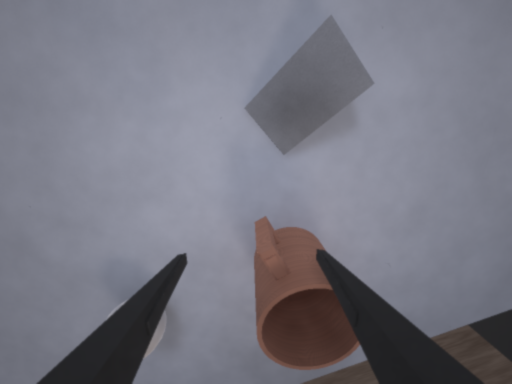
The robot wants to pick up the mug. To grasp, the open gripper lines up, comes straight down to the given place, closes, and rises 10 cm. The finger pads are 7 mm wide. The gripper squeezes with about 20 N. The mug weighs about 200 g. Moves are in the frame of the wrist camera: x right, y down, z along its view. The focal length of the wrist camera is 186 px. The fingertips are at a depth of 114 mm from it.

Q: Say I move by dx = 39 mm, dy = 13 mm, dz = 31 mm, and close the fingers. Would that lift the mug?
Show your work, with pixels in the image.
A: Open fingertips: (252, 260) and (353, 257)
Their height above the table: 56 mm
Way in: clear.
The fingers overlap it by 26 mm from their tips.
Width at the pads: 48 mm
Once gripped, the pads press on it head-on.
Weight: about 200 g
Center of mass: (293, 276), 32 mm horizontally from the middle of where it's gripped
The pads can hold that.
Answer: Yes

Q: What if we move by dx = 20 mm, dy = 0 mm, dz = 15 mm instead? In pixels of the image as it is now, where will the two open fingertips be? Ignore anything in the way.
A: (223, 250) and (337, 246)

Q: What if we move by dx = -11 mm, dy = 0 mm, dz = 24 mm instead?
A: (183, 246) and (290, 243)
